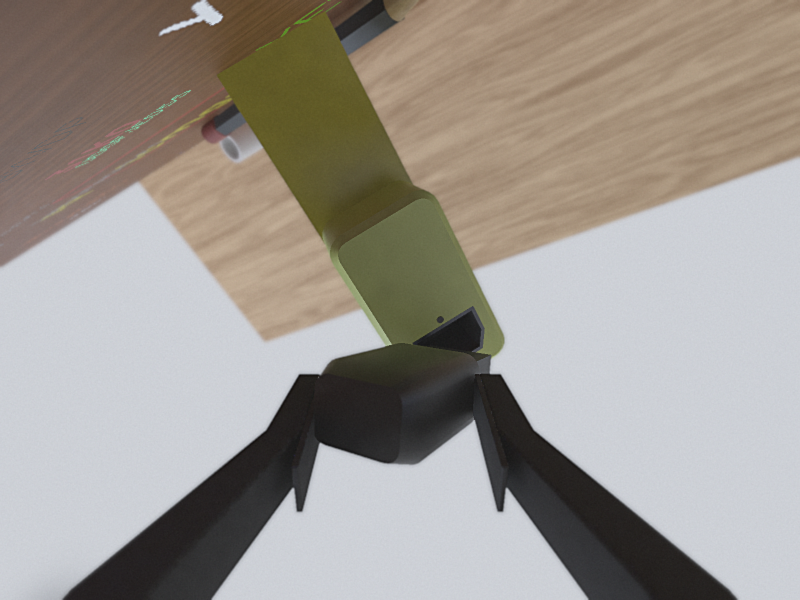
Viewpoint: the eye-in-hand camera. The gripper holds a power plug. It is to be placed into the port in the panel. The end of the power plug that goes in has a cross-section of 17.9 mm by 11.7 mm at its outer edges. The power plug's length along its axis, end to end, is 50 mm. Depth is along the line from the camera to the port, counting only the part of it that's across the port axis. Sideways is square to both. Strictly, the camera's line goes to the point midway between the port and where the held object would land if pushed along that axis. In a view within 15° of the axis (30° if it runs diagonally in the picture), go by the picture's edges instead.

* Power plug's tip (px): (458, 370)
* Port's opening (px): (453, 342)
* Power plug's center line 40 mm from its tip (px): (383, 404)
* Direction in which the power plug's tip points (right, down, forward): [0.48, -0.03, 0.87]
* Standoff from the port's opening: 8.6 mm
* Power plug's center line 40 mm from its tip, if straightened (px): (530, 469)
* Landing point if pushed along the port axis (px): (448, 356)

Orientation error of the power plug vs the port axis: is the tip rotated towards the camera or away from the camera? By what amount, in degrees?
Away, 41.5 deg

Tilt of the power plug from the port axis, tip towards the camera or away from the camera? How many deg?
Away, 41.5 deg

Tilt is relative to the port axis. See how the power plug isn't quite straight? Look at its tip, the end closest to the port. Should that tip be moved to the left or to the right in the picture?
Left

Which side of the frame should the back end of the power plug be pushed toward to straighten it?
Right

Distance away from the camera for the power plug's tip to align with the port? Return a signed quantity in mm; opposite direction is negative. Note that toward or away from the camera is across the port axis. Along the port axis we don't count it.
-2.8

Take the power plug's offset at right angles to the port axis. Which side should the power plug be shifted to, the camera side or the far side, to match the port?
The camera side, 2.8 mm.

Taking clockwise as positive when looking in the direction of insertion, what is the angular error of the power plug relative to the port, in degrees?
30.3°

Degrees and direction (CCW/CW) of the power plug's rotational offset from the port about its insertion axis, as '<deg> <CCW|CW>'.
30.3 CW
